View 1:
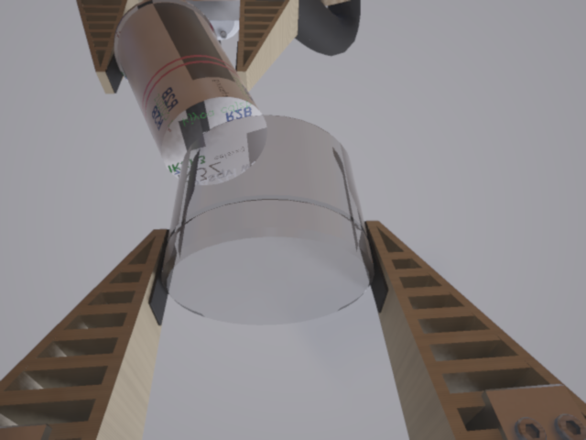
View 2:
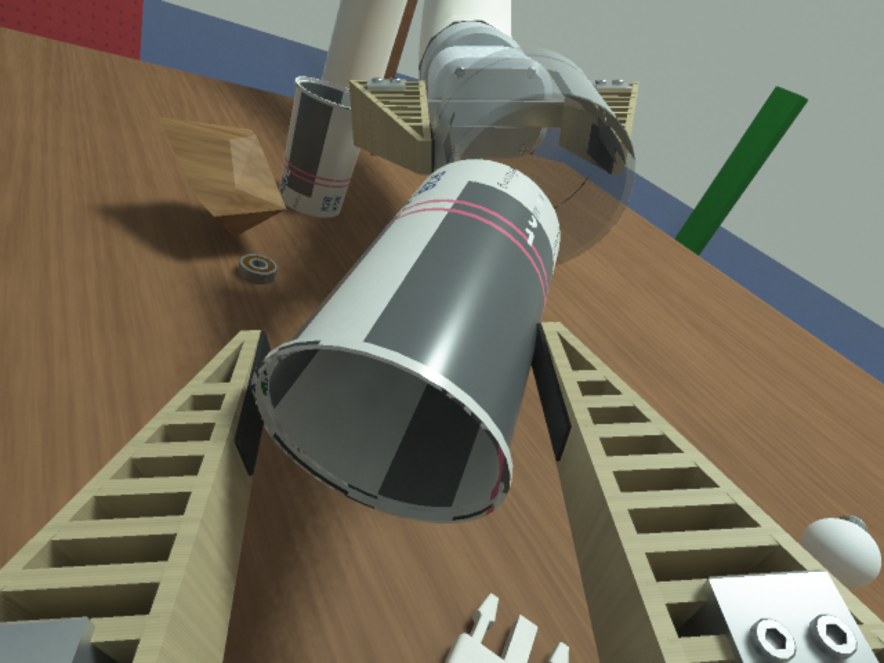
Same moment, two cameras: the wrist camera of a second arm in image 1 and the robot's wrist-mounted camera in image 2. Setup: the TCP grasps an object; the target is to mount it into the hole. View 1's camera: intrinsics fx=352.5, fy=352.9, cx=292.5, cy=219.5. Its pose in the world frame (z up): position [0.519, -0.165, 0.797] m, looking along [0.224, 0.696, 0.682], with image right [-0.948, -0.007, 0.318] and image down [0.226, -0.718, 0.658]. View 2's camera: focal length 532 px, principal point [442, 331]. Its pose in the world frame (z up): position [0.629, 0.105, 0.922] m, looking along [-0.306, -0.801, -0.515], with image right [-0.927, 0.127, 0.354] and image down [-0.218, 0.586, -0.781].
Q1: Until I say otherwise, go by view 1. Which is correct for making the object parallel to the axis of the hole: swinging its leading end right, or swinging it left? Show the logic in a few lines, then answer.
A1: Leading end at [217, 145]
50 mm back along its center line: [184, 82]
If it were straight, that would be at [224, 77]
The difference has a component of 39.5 px left
At about 2.05 px/mm, that's 39.5 / 2.05 = 19.3 mm
Its rear end leans asin(19.3 / 50) = 23° that way, so its leading end points right
Answer: Left
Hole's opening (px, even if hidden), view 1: [268, 184]
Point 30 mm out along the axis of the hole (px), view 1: [267, 132]
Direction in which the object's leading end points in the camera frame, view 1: [0.44, 0.74, -0.51]
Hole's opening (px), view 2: [537, 194]
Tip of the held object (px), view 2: [482, 232]
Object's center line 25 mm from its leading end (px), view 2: [457, 281]
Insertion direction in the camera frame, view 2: [-0.07, -0.70, 0.71]
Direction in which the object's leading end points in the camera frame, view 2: [0.32, -0.66, 0.68]
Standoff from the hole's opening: 22.8 mm
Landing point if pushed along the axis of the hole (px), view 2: [474, 193]
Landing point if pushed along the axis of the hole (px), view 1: [213, 186]
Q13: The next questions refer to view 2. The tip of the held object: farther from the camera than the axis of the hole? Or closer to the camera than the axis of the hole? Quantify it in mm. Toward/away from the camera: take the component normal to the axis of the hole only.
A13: 8.2 mm closer
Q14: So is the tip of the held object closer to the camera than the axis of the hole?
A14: Yes
